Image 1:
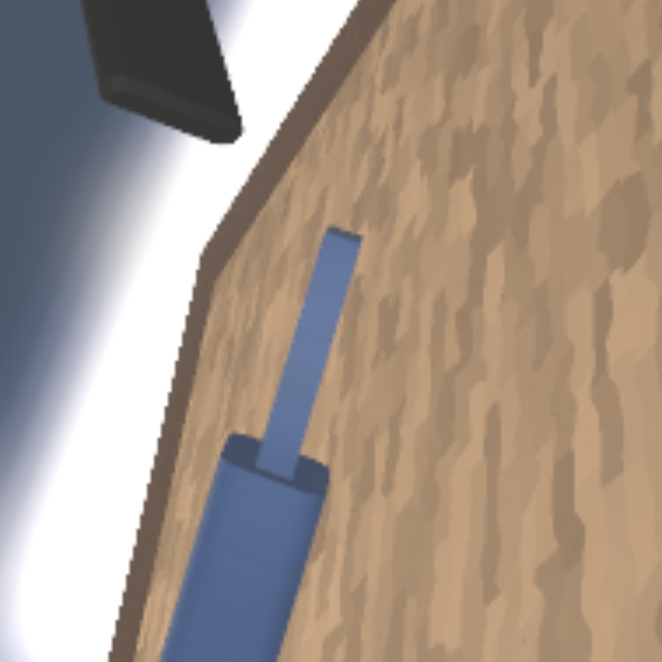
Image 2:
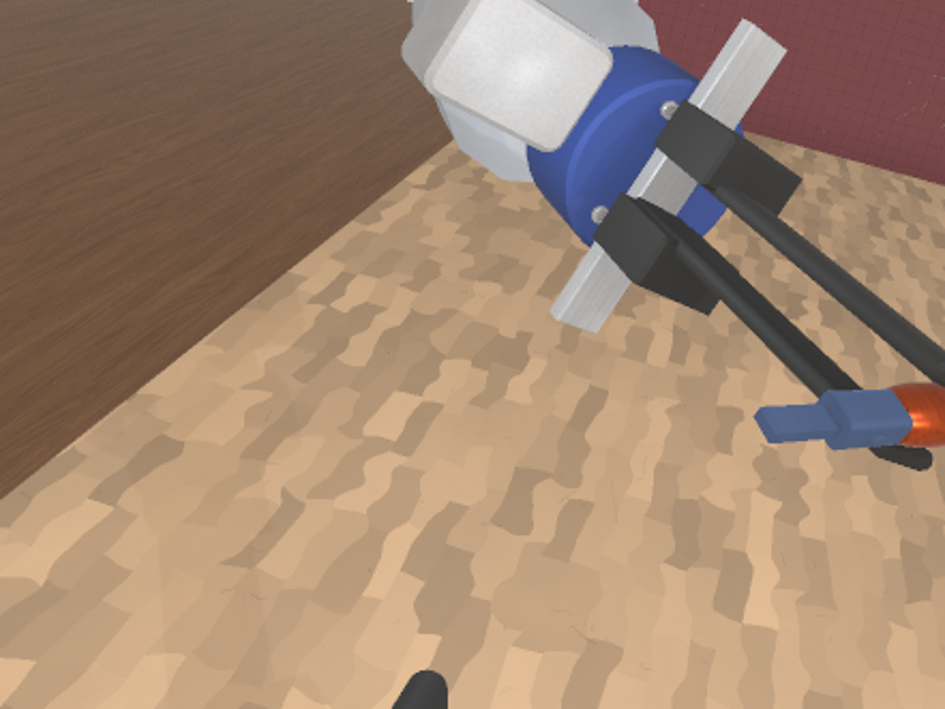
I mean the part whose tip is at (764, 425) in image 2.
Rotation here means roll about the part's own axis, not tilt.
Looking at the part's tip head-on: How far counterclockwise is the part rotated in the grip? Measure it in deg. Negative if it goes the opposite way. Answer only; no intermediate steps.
-13.7
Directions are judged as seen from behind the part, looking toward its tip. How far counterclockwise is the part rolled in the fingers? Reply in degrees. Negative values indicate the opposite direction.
13.7
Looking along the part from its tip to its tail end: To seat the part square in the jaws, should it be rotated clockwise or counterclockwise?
Counterclockwise
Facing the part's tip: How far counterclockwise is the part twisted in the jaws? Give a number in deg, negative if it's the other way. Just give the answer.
-13.7
